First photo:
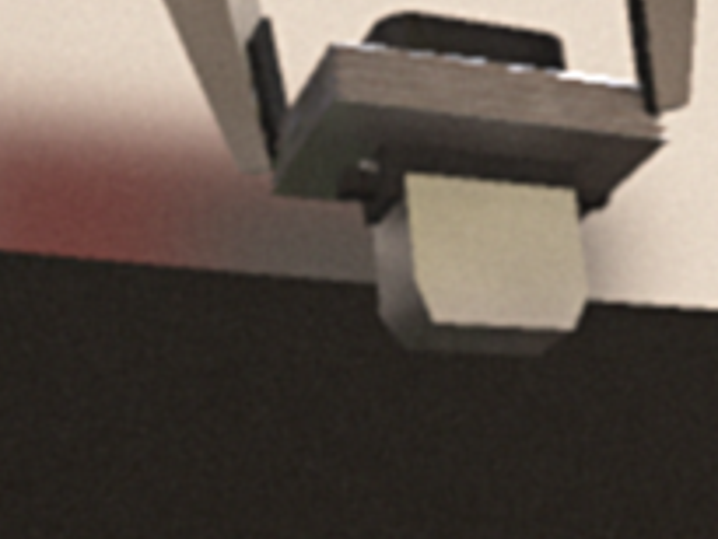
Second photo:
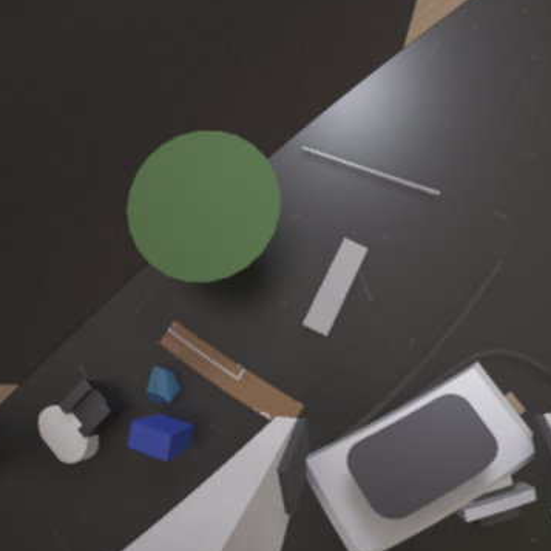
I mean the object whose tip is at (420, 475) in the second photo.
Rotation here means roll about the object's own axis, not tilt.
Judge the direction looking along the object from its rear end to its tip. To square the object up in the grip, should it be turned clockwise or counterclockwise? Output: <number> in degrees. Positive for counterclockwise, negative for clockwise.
-31
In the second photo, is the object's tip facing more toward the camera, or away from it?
away
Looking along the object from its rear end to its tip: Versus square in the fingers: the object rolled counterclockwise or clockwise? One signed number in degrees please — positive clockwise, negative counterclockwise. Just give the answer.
-31
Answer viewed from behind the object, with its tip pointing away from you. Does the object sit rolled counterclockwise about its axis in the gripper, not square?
yes
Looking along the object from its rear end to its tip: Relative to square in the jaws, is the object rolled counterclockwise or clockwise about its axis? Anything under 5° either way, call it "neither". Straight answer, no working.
counterclockwise
